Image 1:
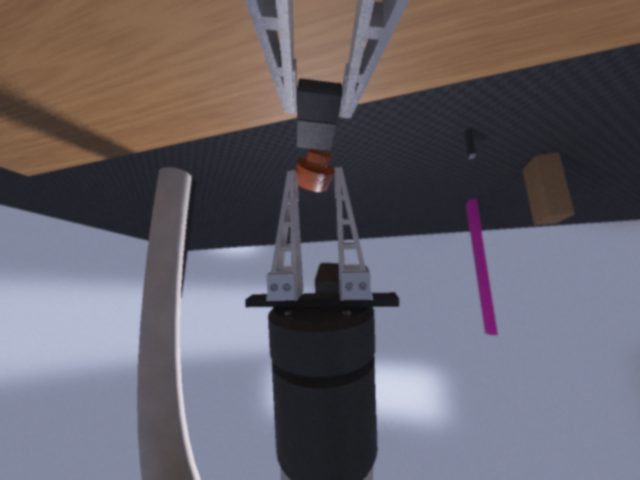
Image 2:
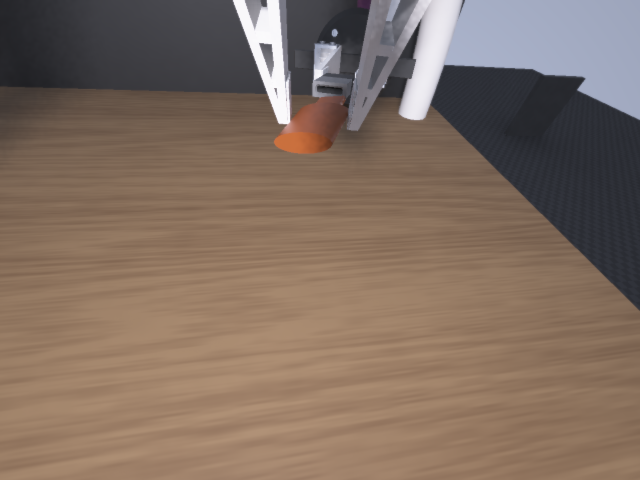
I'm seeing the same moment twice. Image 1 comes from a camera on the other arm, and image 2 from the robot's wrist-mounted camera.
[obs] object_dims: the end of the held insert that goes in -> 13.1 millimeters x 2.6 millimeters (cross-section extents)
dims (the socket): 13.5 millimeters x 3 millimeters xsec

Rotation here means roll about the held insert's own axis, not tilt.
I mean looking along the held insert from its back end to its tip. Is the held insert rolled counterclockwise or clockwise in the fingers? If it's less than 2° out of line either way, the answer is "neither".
counterclockwise
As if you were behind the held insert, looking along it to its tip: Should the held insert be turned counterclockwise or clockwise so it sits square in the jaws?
clockwise
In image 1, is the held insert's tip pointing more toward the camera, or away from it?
toward
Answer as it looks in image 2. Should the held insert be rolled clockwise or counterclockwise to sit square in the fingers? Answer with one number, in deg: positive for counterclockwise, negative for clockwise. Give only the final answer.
-14
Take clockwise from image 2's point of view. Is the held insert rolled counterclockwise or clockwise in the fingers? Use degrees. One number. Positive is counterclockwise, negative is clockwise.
14
